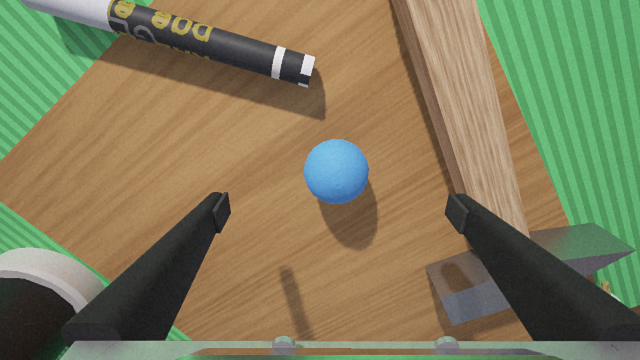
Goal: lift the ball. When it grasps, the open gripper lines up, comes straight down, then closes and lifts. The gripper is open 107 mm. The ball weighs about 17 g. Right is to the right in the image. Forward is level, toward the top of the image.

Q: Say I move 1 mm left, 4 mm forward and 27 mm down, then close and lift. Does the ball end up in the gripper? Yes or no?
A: Yes

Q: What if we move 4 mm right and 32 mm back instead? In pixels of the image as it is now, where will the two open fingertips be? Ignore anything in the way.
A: [244, 254] and [442, 255]

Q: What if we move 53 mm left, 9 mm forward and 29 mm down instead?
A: [147, 163] and [335, 164]

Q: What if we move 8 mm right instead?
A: [246, 202] and [462, 203]

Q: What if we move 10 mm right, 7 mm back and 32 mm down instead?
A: [262, 186] and [439, 187]

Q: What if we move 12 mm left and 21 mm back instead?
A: [213, 238] and [416, 238]

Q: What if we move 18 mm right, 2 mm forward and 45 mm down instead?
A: [277, 164] and [446, 165]

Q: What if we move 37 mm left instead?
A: [155, 202] and [372, 203]
